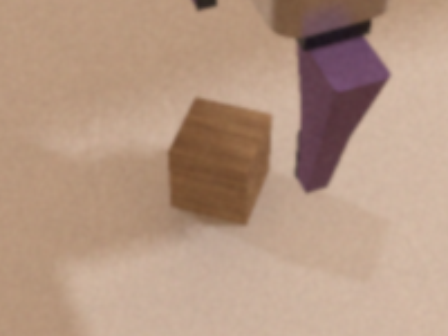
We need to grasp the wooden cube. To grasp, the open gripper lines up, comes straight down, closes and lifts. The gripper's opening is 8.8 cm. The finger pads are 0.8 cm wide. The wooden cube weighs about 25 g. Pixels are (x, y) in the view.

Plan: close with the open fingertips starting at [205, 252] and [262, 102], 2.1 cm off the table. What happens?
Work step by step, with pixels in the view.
Way in: clear.
The fingers overlap it by 1.4 cm from their tips.
Width at the pads: 3.4 cm
Once gripped, the pads press on it about 5° from head-on.
Weight: about 25 g
Center of mass: [220, 161], 0.9 cm horizontally from the middle of where it's gripped
The pads can hold that.
Answer: It's held firmly, and lifts cleanly.
